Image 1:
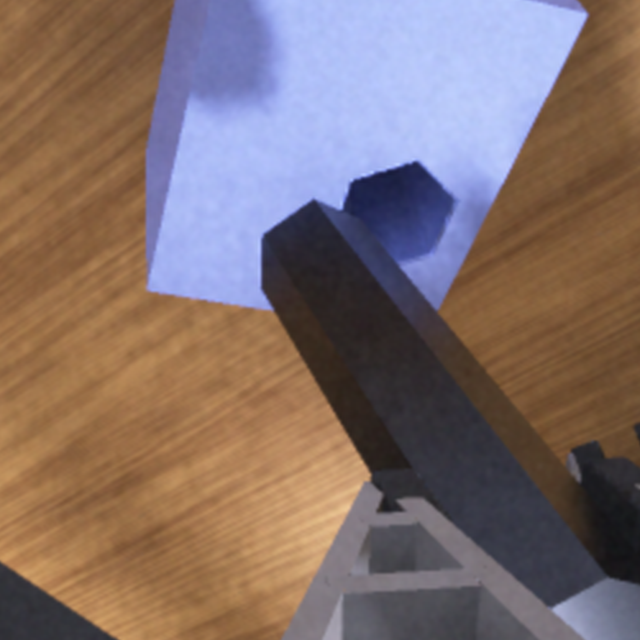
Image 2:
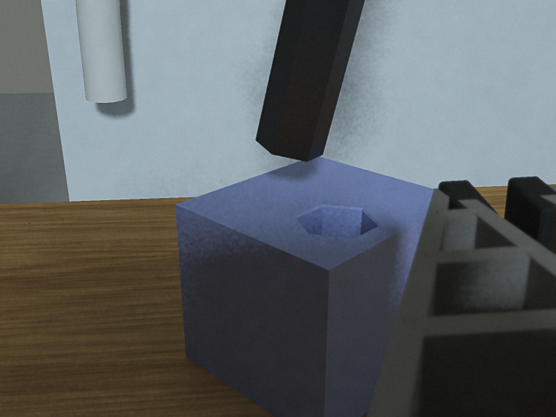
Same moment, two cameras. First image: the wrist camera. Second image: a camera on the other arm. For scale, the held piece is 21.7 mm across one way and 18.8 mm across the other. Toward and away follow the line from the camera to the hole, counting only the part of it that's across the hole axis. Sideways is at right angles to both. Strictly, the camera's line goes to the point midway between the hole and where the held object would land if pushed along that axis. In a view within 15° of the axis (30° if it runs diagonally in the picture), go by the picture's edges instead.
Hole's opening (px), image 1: [392, 219]
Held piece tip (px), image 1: [309, 254]
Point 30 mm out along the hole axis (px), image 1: [423, 309]
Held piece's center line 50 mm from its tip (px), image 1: [424, 418]
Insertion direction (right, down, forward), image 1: [-0.03, -0.75, 0.66]
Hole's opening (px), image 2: [337, 220]
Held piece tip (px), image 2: [289, 147]
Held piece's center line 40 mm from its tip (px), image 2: [320, 18]
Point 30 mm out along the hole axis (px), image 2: [340, 124]
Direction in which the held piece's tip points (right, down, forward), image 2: [-0.22, 0.88, 0.42]
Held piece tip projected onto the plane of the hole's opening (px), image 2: [288, 202]
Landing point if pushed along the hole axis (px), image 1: [298, 200]
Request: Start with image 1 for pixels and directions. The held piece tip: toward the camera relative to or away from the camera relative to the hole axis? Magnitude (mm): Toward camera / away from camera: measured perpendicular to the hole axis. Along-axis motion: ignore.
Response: Toward, 11 mm
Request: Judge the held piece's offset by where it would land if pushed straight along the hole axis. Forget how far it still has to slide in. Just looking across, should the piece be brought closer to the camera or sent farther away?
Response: farther away
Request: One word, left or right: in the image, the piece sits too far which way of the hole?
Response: left
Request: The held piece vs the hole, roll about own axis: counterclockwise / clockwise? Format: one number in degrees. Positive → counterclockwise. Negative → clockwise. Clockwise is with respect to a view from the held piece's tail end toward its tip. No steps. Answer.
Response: +14
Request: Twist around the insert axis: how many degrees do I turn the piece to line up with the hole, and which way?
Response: 14°, clockwise
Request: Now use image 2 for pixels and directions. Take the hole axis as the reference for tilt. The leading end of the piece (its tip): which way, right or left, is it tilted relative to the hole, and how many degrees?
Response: Left, 13°
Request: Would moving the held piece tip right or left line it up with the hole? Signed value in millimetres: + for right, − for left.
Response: +15
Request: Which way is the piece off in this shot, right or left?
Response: It's off to the left.
